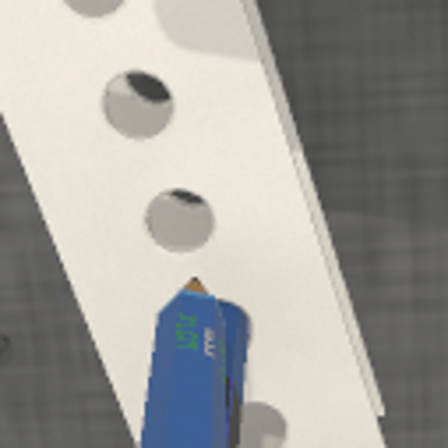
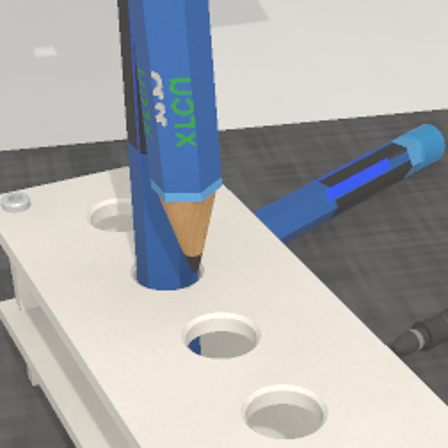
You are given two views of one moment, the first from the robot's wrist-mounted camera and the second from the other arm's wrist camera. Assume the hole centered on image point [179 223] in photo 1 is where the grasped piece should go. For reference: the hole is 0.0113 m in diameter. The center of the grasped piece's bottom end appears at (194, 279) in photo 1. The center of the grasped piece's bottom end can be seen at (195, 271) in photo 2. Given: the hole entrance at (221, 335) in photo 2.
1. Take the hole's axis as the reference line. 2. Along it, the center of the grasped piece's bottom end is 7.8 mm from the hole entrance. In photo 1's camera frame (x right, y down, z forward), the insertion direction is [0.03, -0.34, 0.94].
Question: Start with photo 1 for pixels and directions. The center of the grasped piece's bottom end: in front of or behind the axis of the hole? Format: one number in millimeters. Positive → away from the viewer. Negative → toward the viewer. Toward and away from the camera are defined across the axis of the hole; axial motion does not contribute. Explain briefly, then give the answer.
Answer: Photo 1: leading end at (194, 279), hole at (179, 223)
Photo 2: leading end at (195, 271), hole at (221, 335)
Let g be the gap along the axis, d the offset away from photo 1's camera, and s the offset to the right in photo 1
s ≈ 4.7 mm
In photo 1 it looks 8.2 mm out along the axis: 0.37 g + 0.93 d - 0.03 s = 8.2
In photo 2 it looks 10.0 mm out along the axis: 0.82 g + 0.58 d + 0.07 s = 10.0
Solving: g = 7.6 mm, d = 6.0 mm
=> 6.0

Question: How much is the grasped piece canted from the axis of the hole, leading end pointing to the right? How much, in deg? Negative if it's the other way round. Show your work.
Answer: Leading end at (194, 279)
30 mm back along its center line: (188, 367)
If it were straight, that would be at (176, 367)
The difference has a component of 12.3 px to the right
At about 7.21 px/mm, that's 12.3 / 7.21 = 1.7 mm
Its rear end leans asin(1.7 / 30) = 3° that way, so its leading end points to the left
=> -3

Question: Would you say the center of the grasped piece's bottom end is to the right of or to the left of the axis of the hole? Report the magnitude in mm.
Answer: 4.7 mm right
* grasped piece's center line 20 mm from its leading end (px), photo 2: (183, 153)
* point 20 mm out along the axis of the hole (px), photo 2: (219, 222)
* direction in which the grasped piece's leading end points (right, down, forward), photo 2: [0.05, 0.74, 0.67]
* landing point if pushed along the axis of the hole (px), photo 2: (196, 312)
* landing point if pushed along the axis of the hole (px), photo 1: (198, 261)
